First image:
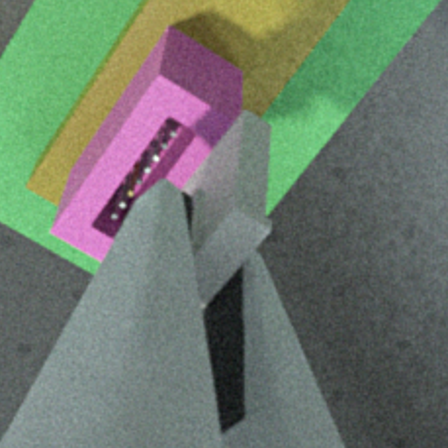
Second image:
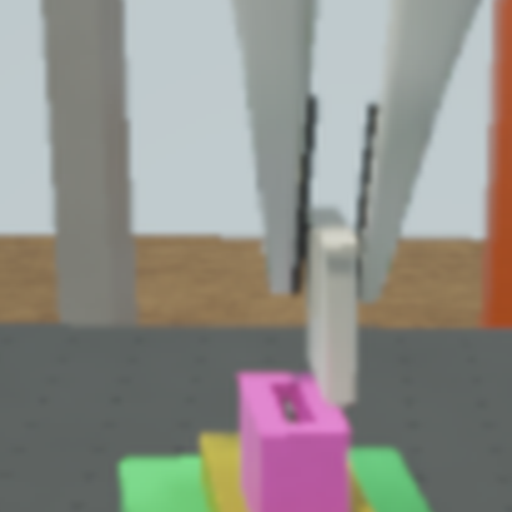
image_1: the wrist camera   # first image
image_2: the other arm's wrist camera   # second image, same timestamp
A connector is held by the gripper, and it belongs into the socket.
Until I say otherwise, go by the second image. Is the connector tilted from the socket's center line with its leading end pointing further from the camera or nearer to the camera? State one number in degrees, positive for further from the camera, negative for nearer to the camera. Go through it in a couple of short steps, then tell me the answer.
If it were straight, the connector would be seen about 73° from end-on
It's seen about 69° from end-on
Its back end leans 73 - 69 = 4° nearer to the camera, so its leading end points further from the camera
=> 4
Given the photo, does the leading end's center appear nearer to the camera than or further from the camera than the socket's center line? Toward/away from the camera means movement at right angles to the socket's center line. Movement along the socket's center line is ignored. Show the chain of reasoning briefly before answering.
The second image: leading end at (331, 382), socket at (292, 402)
The first image: leading end at (215, 171), socket at (142, 181)
Let g be the gap along the axis, d the offset away from the second image's camera, and s the offset to the right in the second image
s ≈ 6.8 mm
In the second image it looks 3.6 mm out along the axis: 0.95 g + 0.31 d = 3.6
In the first image it looks -3.6 mm out along the axis: 0.48 g - 0.76 d + 0.44 s = -3.6
Solving: g = 0.8 mm, d = 9.2 mm
=> Further
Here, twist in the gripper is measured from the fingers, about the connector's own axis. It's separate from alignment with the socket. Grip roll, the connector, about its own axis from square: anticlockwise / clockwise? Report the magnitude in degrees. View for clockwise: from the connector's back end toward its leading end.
Anticlockwise, 11 degrees
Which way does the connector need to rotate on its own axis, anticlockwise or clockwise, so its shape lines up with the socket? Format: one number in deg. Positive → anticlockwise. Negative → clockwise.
1
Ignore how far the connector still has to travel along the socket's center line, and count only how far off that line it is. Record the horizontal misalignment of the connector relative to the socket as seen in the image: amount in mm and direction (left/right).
6.8 mm right
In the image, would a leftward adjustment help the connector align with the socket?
Yes
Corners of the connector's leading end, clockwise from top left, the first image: (245, 107), (273, 125), (187, 230), (160, 213)
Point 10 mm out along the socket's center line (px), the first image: (135, 213)
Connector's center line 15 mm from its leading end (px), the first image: (206, 225)
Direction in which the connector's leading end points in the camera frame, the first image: [0.11, -0.49, 0.87]
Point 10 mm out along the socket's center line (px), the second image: (291, 346)
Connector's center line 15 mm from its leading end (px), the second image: (331, 301)
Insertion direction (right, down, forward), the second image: [-0.02, 0.92, 0.39]
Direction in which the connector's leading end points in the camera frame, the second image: [-0.01, 0.89, 0.45]
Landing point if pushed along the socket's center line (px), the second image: (331, 386)
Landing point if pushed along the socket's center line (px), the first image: (215, 168)
